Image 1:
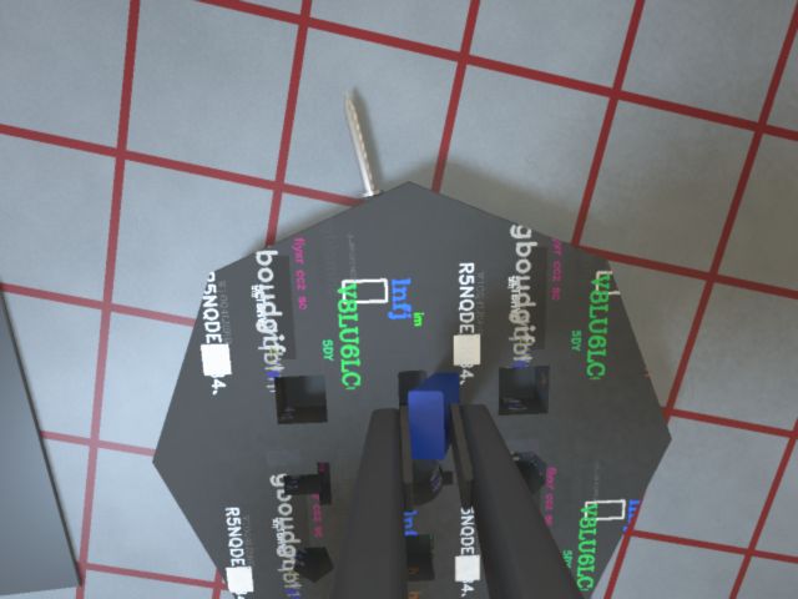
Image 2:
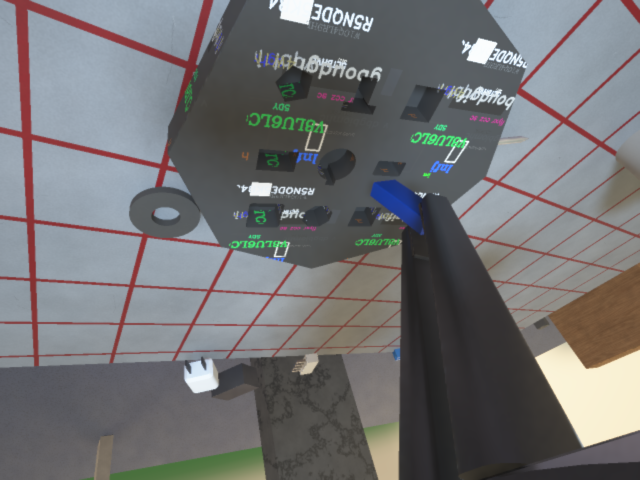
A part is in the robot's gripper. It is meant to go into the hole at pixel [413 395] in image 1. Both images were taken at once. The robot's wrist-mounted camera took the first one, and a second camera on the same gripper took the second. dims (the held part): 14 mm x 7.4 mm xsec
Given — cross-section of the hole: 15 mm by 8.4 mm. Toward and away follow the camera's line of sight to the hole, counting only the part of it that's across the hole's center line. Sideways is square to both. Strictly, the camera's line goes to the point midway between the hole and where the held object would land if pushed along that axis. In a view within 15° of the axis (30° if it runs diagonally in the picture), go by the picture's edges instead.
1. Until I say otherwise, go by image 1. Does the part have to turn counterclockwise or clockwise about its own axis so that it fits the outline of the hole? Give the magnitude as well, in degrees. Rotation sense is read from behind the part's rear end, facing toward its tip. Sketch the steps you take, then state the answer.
Across its tip, its midline runs from (433,397) to (459,397)
Matched to the hole, that would run from (433,397) to (459,398)
So it's rolled about 1° counterclockwise
Final answer: Clockwise, 1°
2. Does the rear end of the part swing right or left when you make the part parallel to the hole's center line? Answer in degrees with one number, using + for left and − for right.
-11
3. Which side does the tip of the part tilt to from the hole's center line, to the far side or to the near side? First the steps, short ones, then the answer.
Tip at (446,397)
30 mm back along its center line: (429,420)
If it were straight, that would be at (465,451)
The difference has a component of 34.7 px to the near side
At about 4.27 px/mm, that's 34.7 / 4.27 = 8.1 mm
Its rear end leans asin(8.1 / 30) = 16° that way, so its tip points to the far side
Final answer: Far side
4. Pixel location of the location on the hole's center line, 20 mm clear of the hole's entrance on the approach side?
(418,426)
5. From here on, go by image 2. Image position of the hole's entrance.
(389,168)
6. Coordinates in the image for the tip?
(383,187)
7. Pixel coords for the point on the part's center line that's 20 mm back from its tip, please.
(411,208)
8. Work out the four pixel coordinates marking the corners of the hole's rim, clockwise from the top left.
(378,160), (406,162), (399,176), (371,175)
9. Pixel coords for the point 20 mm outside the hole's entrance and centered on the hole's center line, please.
(406,198)
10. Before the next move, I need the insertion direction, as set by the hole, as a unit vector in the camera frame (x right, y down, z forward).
[-0.25, -0.76, 0.60]
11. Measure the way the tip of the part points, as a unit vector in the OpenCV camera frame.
[-0.50, -0.55, 0.66]
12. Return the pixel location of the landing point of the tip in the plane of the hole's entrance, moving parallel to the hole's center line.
(381,184)
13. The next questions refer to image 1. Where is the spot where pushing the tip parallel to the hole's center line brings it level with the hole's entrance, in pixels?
(445,394)
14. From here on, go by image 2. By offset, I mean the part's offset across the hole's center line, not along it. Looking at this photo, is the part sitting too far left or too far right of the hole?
It's sitting too far left.
